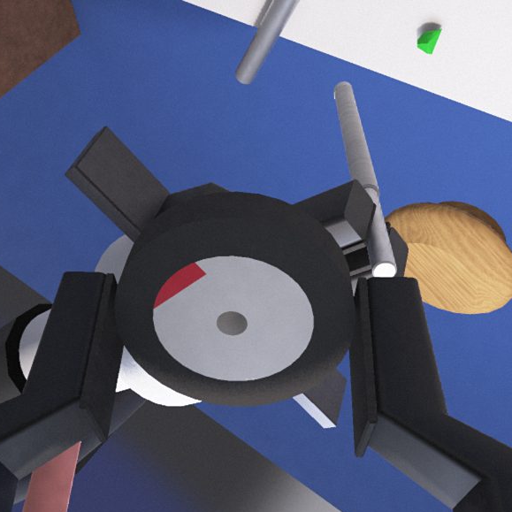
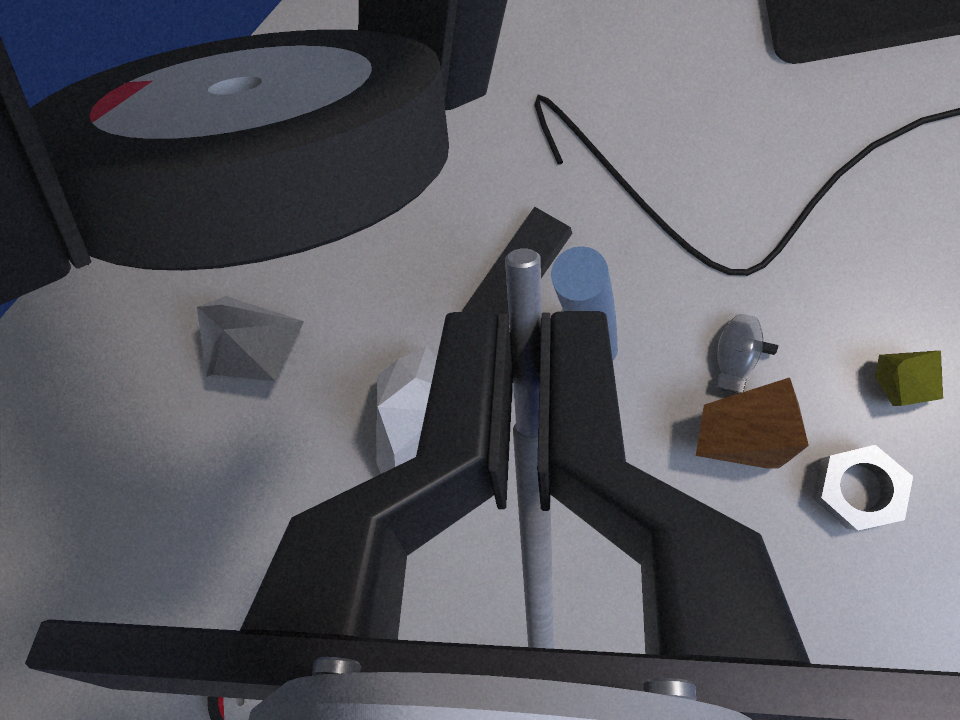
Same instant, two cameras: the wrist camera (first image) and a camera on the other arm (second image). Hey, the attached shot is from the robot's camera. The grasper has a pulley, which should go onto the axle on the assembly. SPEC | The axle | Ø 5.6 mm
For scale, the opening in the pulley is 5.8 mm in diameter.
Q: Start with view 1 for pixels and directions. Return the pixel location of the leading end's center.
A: (235, 291)
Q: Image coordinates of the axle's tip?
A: (384, 271)
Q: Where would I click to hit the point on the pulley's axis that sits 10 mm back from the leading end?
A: (231, 323)
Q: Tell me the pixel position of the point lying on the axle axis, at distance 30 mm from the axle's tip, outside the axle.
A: (404, 358)
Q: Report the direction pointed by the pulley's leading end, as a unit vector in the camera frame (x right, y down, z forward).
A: [0.13, -0.62, 0.77]
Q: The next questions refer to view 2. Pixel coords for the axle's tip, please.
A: (522, 256)
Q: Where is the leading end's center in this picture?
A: (261, 172)
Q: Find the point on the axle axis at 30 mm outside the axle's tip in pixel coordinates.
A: (512, 54)
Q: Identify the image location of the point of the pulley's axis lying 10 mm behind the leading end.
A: (235, 86)
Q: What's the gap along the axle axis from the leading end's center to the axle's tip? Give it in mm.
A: 23.8 mm
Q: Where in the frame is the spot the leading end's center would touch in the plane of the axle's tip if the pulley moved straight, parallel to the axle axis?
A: (308, 332)
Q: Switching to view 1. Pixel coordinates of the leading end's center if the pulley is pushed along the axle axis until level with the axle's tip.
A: (241, 231)
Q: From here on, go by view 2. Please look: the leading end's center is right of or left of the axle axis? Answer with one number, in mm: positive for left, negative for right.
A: 33.0
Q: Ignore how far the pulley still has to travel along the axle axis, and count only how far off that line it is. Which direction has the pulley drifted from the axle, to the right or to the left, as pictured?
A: It has drifted to the left.
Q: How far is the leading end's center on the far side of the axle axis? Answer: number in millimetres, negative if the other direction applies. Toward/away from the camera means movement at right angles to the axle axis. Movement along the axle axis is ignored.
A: -11.6
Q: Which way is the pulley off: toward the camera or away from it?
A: Toward the camera, 11.6 mm.
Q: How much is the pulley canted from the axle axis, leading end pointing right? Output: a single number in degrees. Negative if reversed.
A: 0
